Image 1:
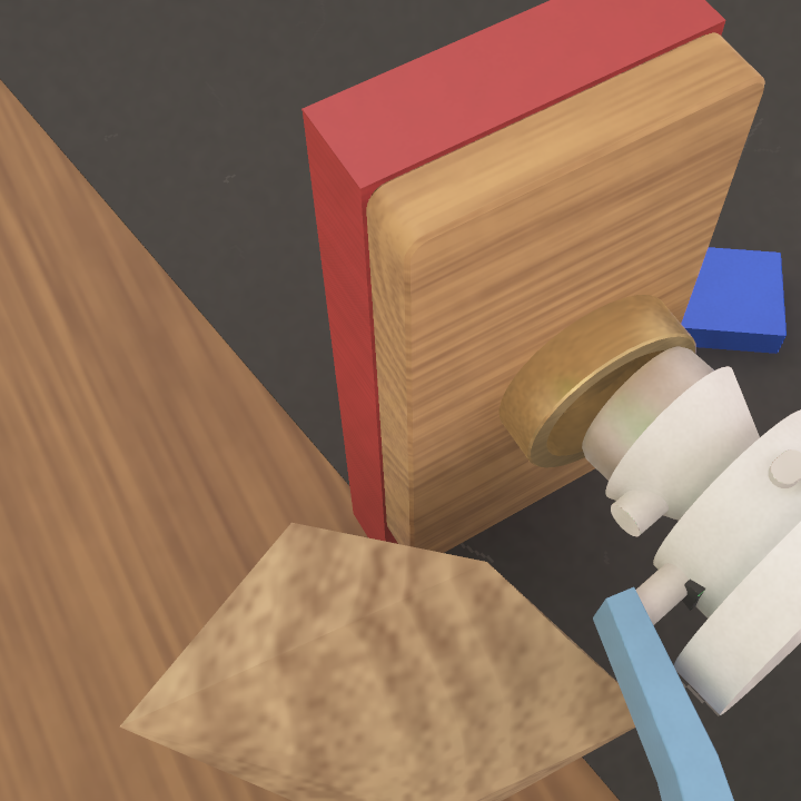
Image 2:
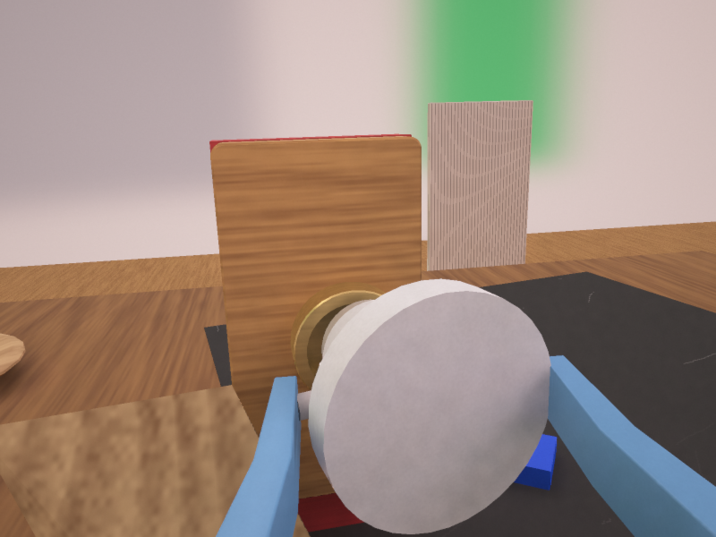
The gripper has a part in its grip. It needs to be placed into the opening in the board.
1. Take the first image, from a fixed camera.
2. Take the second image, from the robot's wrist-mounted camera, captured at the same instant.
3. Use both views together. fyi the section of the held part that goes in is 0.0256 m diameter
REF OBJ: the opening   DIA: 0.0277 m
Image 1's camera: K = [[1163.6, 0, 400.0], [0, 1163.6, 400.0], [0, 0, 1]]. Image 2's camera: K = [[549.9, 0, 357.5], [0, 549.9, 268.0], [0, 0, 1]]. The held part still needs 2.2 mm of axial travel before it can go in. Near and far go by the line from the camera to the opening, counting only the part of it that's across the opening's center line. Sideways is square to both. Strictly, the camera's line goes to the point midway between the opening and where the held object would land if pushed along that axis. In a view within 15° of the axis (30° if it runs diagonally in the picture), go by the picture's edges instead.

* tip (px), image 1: (633, 400)

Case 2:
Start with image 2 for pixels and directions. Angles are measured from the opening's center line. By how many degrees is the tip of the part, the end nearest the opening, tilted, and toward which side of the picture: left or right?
9° to the left
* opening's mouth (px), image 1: (613, 404)
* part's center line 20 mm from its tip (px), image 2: (394, 369)
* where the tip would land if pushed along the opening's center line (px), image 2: (361, 339)
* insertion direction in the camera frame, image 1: [-0.50, -0.75, 0.43]
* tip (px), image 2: (363, 341)

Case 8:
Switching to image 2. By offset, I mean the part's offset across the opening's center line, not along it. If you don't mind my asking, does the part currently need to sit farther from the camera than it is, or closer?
farther
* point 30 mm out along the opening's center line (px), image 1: (721, 543)
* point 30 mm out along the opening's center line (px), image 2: (381, 398)
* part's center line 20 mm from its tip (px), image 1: (721, 481)
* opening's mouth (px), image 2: (355, 349)
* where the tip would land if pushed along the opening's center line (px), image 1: (625, 391)

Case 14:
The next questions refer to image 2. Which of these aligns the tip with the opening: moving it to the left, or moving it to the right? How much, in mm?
3 mm left

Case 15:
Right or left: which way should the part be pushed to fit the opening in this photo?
It should be pushed to the left.

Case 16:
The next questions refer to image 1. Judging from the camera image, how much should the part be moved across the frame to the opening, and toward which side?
3 mm toward the left
